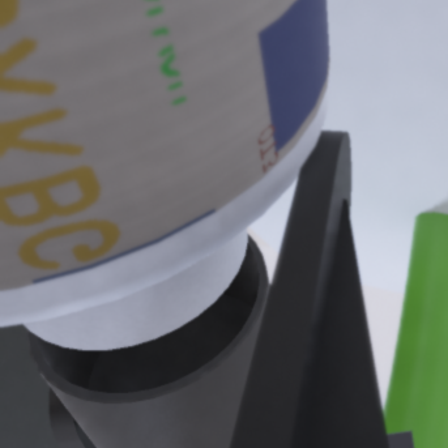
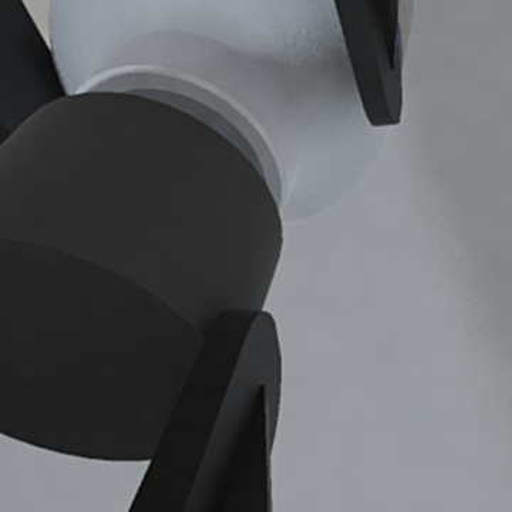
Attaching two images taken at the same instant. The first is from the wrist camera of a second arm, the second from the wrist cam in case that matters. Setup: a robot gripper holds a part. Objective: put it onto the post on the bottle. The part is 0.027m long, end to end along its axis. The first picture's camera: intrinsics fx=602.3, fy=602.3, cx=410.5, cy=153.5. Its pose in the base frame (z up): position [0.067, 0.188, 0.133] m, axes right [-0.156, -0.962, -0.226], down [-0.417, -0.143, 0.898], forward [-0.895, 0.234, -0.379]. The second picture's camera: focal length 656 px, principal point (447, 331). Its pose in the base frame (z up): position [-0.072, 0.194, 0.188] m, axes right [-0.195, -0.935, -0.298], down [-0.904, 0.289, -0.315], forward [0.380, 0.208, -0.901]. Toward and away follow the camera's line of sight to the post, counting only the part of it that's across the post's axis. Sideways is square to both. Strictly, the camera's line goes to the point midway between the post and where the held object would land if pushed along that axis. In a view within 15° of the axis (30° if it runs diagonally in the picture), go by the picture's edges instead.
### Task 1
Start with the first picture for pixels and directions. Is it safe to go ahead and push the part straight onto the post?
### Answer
Yes. It's lined up and straight, so guide it straight on.
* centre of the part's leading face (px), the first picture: (152, 292)
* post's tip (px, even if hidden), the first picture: (135, 251)
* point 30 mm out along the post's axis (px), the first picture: (181, 359)
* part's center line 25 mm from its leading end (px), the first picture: (186, 373)
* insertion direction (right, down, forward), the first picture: [0.04, -0.74, -0.67]
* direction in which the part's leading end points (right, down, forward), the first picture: [0.04, -0.74, -0.67]
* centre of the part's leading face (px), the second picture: (152, 214)
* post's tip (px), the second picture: (176, 174)
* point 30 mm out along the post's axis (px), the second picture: (89, 321)
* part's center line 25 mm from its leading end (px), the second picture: (70, 353)
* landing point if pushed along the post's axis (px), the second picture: (176, 174)
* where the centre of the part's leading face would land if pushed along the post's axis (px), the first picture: (135, 251)
